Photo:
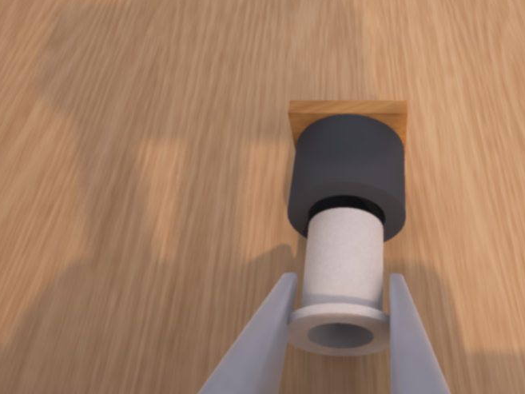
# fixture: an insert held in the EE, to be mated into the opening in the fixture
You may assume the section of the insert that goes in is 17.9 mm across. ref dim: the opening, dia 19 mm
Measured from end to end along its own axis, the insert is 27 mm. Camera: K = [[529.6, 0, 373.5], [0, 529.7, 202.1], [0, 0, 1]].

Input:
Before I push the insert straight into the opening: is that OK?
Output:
Yes. It's lined up and straight, so guide it straight in.

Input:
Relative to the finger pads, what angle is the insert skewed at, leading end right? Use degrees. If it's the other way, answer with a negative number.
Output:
-0.2
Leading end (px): [346, 229]
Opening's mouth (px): [346, 218]
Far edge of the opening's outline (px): [345, 238]
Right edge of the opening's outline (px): [385, 220]
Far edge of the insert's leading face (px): [345, 247]
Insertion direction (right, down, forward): [0.02, -0.81, 0.59]
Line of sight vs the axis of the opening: 55.9°
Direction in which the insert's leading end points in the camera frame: [0.01, -0.81, 0.58]
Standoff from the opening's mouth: 3 mm
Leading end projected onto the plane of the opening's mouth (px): [346, 217]
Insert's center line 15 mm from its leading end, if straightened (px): [342, 285]
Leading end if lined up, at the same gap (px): [346, 229]
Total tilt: 0.2°
